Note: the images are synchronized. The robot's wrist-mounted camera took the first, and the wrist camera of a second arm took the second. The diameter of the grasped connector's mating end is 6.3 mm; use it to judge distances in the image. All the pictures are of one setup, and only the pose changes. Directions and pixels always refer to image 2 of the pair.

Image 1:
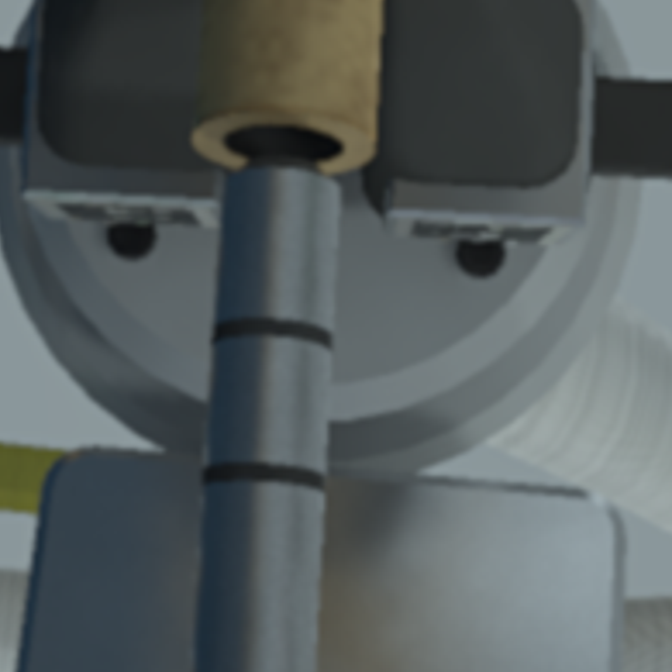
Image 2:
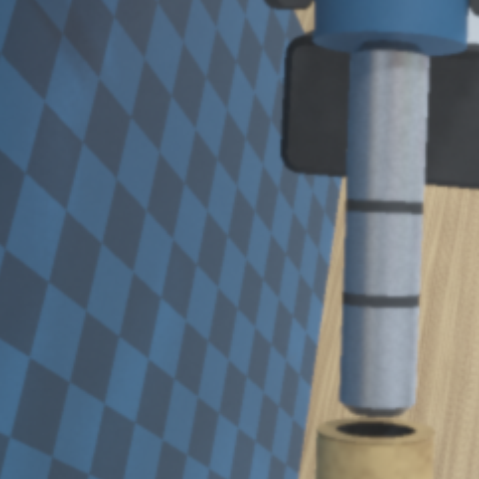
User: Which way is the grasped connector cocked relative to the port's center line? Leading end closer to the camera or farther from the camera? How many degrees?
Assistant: 0°

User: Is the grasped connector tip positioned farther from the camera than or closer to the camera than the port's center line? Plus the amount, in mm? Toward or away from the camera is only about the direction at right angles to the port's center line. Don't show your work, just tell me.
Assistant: 0.0 mm

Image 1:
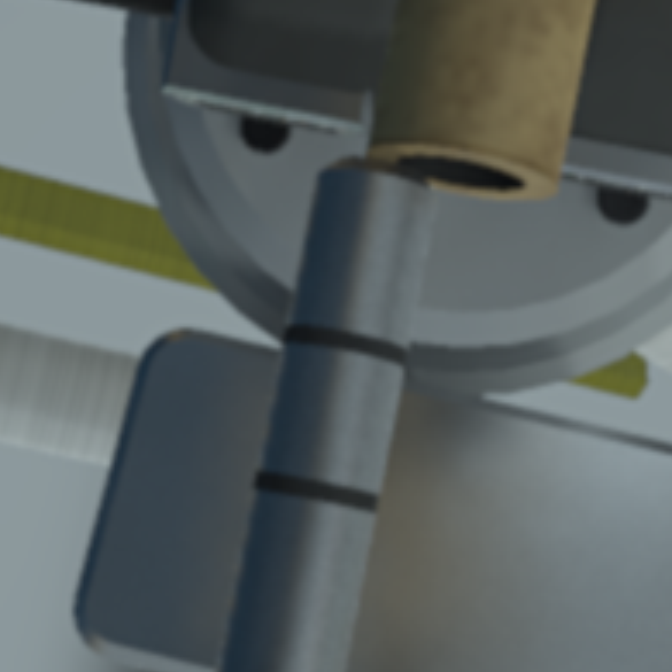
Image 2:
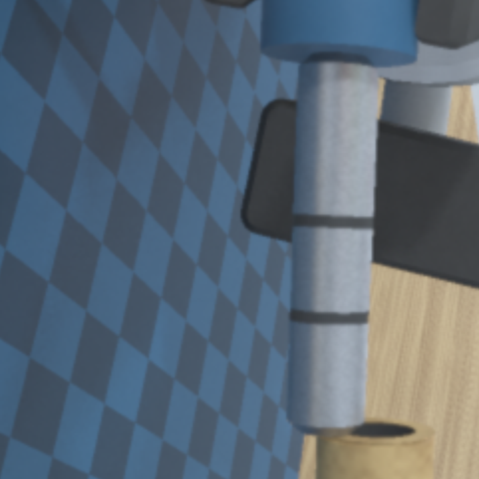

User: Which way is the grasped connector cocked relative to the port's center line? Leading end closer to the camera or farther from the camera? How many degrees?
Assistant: 0°

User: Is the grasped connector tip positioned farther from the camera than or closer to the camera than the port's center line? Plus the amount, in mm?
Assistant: closer, 1.7 mm

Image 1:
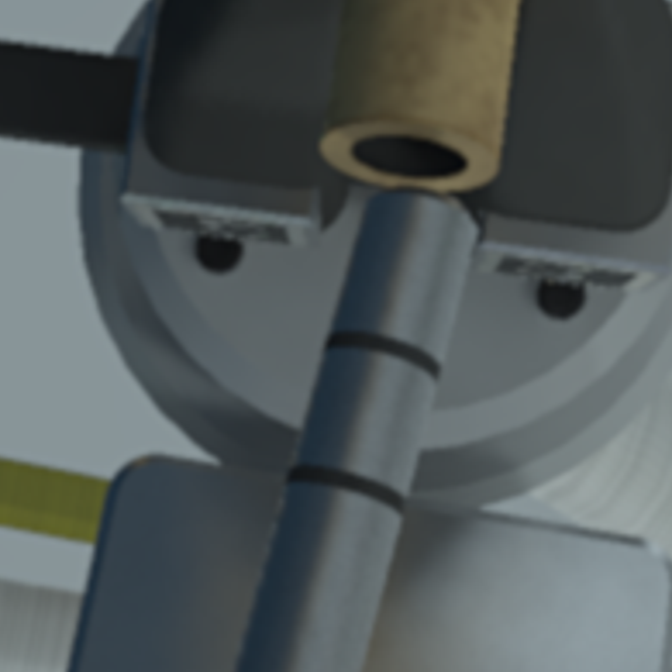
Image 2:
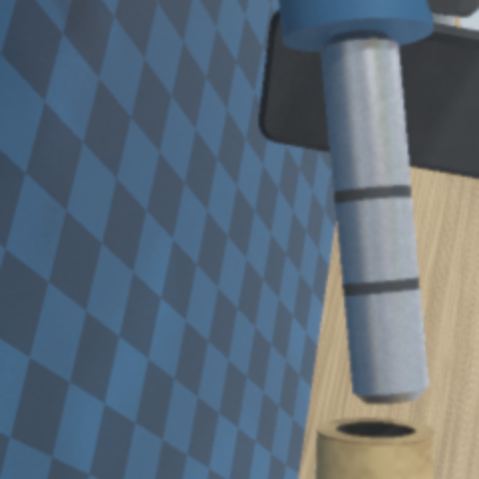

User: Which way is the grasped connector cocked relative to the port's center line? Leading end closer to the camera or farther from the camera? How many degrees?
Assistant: closer, 3°

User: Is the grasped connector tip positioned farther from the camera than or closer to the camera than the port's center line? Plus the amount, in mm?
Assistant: 0.0 mm

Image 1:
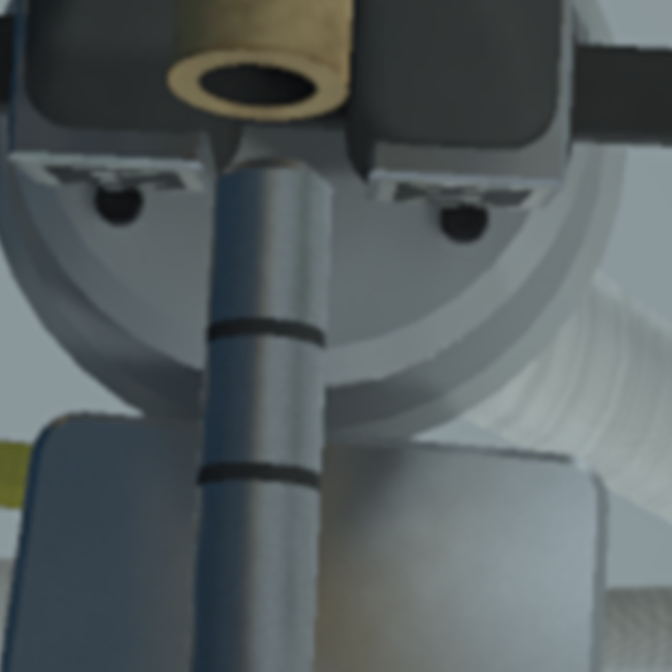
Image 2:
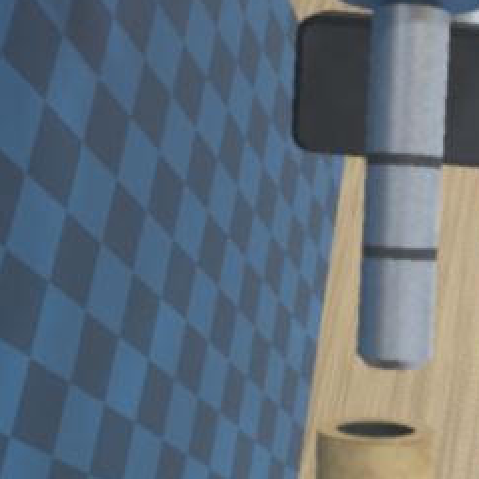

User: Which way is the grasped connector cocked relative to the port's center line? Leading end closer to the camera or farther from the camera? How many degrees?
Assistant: 0°

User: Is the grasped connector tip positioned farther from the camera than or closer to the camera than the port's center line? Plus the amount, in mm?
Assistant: farther, 1.0 mm
